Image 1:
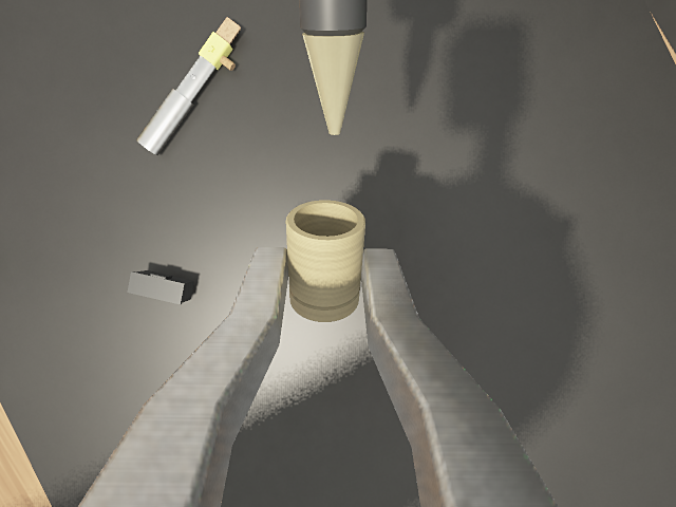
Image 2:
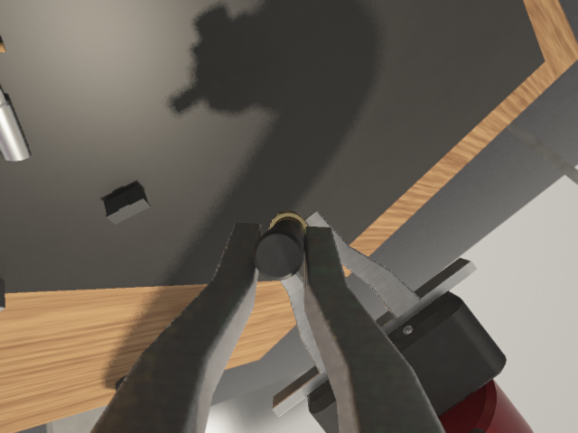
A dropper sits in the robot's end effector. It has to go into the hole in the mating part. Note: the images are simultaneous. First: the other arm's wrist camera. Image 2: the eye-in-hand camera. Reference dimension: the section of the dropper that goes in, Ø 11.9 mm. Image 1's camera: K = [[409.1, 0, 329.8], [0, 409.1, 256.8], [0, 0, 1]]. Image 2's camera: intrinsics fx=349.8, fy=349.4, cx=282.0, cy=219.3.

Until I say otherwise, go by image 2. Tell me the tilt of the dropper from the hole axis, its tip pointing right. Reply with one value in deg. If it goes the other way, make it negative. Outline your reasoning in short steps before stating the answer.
Tip at (289, 232)
50 mm back along its center line: (281, 248)
If it were straight, that would be at (291, 249)
The difference has a component of 10.2 px left
At about 3.53 px/mm, that's 10.2 / 3.53 = 2.9 mm
Its back end leans asin(2.9 / 50) = 3° that way, so its tip points right
Answer: 3

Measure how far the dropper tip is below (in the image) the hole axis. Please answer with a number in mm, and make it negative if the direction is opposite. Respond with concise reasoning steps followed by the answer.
Tip at (289, 232), hole at (288, 232)
Gap along the axis ≈ 20.8 mm
Pushed straight in, it lands at (288, 227)
Its miss has a component of 4.8 px toward the top of the picture
Scale that way ≈ 2.05 px/mm
Offset = 4.8 / 2.05 = 2.3 mm
Answer: -2.3

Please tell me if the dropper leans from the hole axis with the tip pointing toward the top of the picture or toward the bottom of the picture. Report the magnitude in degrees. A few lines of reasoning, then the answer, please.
Tip at (289, 232)
50 mm back along its center line: (281, 248)
If it were straight, that would be at (291, 249)
The difference has a component of 1.2 px toward the top of the picture
At about 3.5 px/mm, that's 1.2 / 3.5 = 0.3 mm
Its back end leans asin(0.3 / 50) = 0° that way
Answer: 0 degrees
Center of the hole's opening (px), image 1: (325, 218)
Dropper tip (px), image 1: (334, 133)
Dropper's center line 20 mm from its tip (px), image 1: (333, 29)
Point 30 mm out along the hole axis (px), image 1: (328, 91)
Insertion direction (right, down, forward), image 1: [-0.02, 0.80, 0.59]
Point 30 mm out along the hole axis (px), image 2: (289, 240)
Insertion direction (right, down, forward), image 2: [0.01, -0.06, 1.00]
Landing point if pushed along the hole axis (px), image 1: (332, 215)

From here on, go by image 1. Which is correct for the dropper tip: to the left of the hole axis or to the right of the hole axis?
Right

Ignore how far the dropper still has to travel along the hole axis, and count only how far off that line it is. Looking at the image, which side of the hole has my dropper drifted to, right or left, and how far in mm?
Right, 1.6 mm
